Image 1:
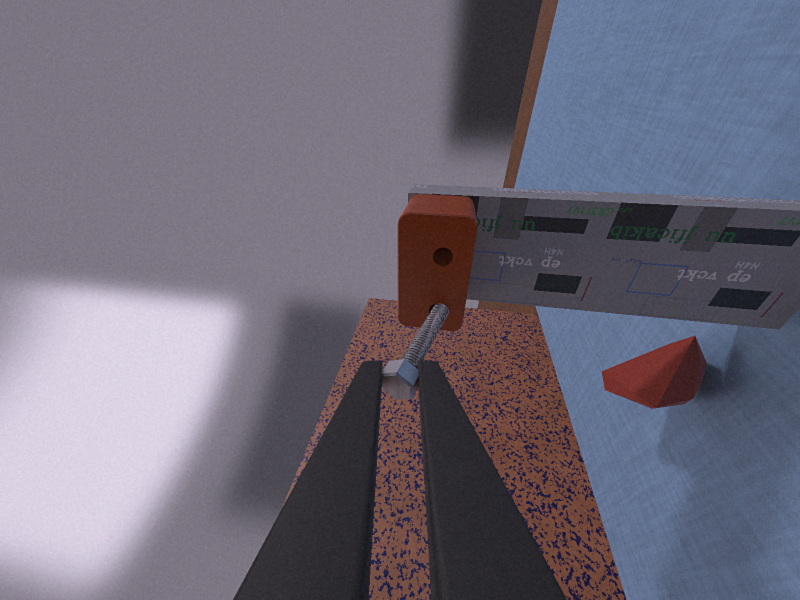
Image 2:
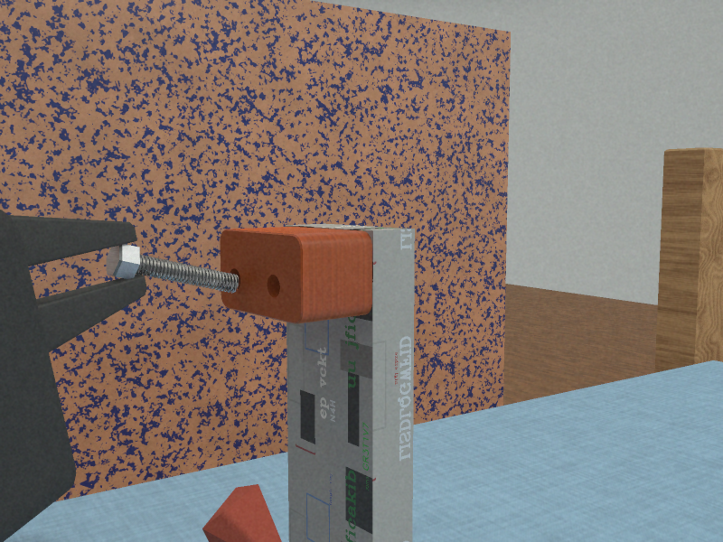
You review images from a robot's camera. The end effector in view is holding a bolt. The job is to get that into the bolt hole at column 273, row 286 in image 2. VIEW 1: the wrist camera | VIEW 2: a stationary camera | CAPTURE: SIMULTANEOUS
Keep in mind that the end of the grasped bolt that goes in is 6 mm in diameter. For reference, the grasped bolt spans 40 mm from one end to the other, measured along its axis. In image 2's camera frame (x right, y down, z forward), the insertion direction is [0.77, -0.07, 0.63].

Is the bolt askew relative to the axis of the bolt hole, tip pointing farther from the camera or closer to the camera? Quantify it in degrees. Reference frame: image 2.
farther, 2°
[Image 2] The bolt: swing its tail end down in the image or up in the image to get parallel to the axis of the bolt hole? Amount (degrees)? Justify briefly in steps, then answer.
Tip at (234, 283)
30 mm back along its center line: (145, 265)
If it were straight, that would be at (142, 292)
The difference has a component of 26.1 px up in the image
At about 3.5 px/mm, that's 26.1 / 3.5 = 7.5 mm
Its tail end leans asin(7.5 / 30) = 14° that way, so its tip points down in the image
So: down, 14°
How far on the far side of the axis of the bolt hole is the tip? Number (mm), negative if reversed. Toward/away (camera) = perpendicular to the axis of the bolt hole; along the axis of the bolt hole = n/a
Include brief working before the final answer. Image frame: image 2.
Image 2: tip at (234, 283), bolt hole at (273, 286)
Image 1: tip at (441, 309), bolt hole at (442, 257)
Let g be the gap along the axis, d the offset away from image 2's camera, and s the offset downward in image 2
s ≈ -1.7 mm
In image 2 it looks 11.9 mm out along the axis: 0.84 g + 0.54 d = 11.9
In image 1 it looks 19.3 mm out along the axis: 0.41 g + 0.9 d - 0.14 s = 19.3
Solving: g = 0.8 mm, d = 20.8 mm
So: +20.8
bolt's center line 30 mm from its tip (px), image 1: (409, 363)
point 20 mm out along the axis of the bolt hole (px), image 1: (439, 286)
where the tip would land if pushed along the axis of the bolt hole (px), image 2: (236, 283)
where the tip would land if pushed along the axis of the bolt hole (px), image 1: (441, 308)
